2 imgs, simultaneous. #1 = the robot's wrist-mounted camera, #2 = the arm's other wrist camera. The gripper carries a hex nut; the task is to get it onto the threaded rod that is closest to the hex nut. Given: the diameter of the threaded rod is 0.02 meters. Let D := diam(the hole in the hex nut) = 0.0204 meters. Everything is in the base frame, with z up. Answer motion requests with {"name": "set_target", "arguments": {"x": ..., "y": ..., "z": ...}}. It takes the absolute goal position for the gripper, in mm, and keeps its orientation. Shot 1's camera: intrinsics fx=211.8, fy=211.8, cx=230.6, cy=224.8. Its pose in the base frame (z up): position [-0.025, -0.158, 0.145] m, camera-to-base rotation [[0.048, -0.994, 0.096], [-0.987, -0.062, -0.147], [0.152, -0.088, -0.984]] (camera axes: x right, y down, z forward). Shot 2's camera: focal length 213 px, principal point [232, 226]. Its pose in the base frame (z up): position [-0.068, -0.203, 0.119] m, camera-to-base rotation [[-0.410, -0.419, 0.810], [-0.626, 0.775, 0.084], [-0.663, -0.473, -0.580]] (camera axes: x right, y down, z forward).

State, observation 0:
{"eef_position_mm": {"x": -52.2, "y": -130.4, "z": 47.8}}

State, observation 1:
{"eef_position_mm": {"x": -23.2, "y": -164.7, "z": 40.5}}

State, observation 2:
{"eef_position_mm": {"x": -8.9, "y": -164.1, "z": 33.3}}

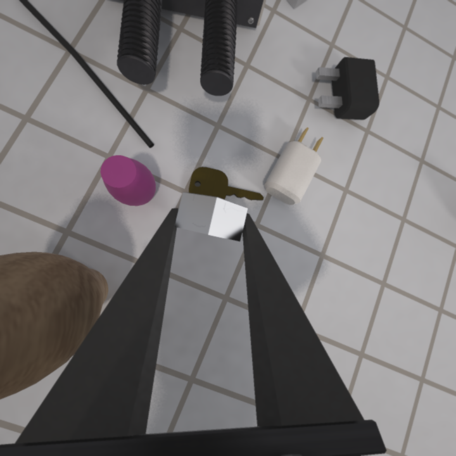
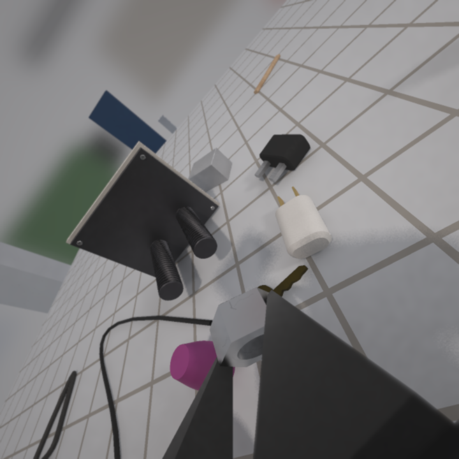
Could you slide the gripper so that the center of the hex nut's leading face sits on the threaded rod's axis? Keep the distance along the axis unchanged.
{"name": "set_target", "arguments": {"x": -8.9, "y": -161.7, "z": 27.0}}
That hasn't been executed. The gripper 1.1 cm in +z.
{"name": "set_target", "arguments": {"x": -8.9, "y": -164.1, "z": 44.3}}
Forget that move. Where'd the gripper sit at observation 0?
{"x": -52.2, "y": -130.4, "z": 47.8}
